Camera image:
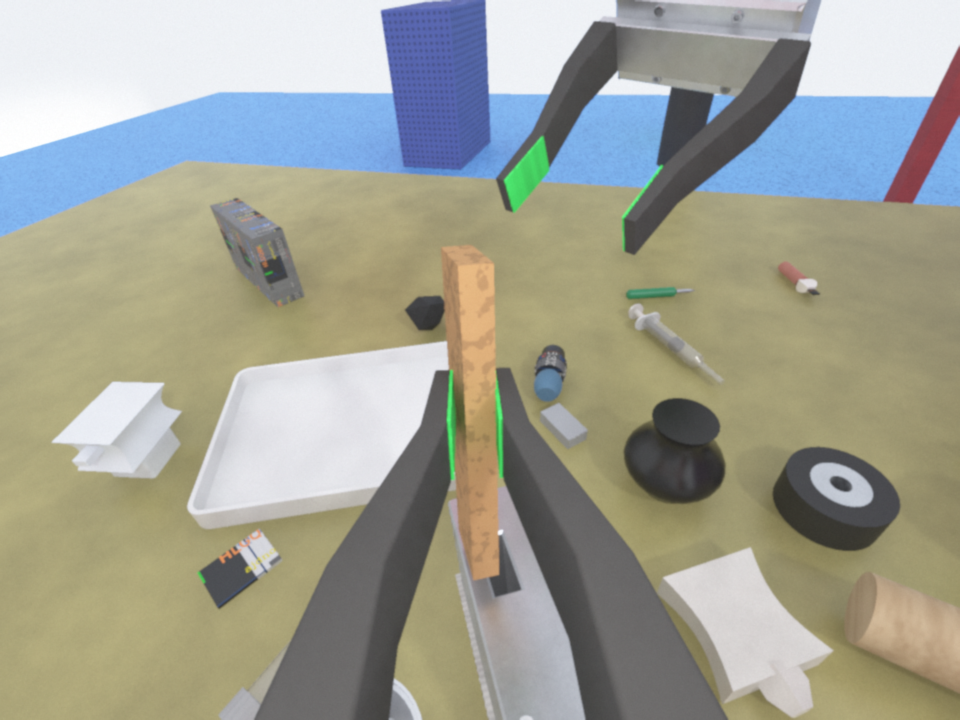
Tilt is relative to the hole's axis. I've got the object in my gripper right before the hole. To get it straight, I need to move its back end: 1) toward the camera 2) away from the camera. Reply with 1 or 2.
1

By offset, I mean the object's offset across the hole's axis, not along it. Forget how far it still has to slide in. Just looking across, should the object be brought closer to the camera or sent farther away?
closer

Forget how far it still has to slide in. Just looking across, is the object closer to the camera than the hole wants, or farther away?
farther away

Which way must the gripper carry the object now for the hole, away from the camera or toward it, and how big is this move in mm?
Toward the camera, 0.7 mm.

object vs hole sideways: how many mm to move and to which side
6.7 mm, right

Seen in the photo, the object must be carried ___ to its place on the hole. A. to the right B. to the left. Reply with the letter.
A

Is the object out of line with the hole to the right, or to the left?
left

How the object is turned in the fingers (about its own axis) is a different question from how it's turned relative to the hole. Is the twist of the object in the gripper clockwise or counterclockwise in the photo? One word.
counterclockwise

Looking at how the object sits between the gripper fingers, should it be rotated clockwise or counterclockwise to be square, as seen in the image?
Clockwise

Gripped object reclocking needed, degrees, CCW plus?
-12°

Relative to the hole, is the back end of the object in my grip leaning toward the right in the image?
Yes

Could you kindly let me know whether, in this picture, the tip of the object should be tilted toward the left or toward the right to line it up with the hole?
The tip should be tilted toward the right.

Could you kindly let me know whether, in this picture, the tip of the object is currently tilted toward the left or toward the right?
The tip is tilted toward the left.
